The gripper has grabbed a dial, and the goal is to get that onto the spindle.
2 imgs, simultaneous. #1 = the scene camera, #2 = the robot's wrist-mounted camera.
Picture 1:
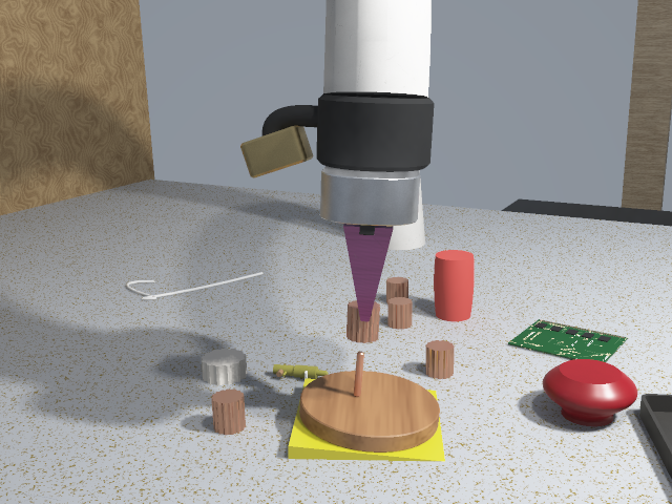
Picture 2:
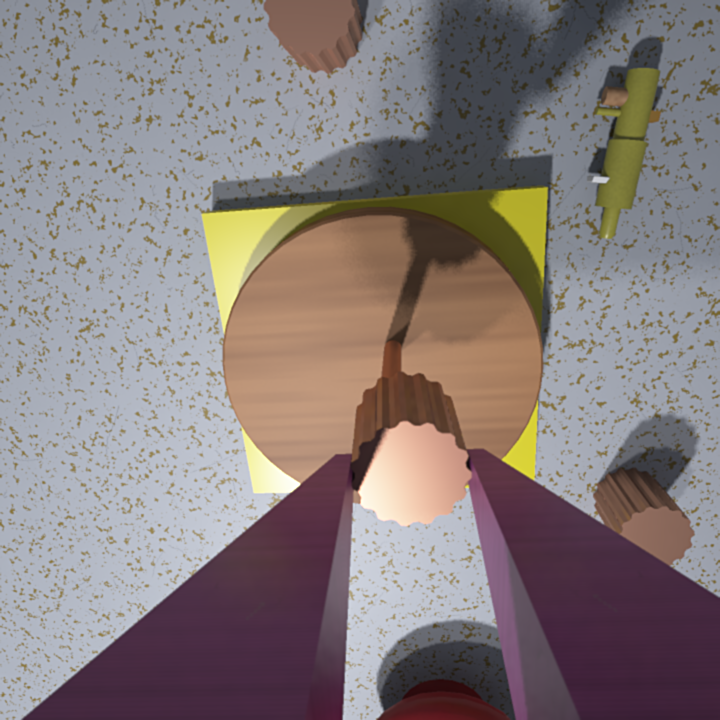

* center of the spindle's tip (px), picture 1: (360, 352)
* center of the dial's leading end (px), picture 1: (362, 337)
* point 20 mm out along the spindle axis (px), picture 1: (363, 324)
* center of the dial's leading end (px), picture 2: (405, 417)
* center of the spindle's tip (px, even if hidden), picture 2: (389, 398)
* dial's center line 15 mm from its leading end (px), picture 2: (408, 452)
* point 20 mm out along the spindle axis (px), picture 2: (387, 443)
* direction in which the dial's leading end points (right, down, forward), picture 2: [0.04, -0.35, 0.94]
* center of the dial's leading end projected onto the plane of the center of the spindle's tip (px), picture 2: (405, 398)
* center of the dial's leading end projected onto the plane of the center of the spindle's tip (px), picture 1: (361, 349)
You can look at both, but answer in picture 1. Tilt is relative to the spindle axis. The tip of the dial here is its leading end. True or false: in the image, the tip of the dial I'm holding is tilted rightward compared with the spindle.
True
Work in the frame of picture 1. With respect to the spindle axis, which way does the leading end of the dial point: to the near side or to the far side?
near side
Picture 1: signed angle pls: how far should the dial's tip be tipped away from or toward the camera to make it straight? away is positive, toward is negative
+2.5°
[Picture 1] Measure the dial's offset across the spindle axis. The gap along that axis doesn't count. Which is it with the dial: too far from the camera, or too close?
Too far from the camera, 3.6 mm.
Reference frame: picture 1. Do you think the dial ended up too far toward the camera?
No
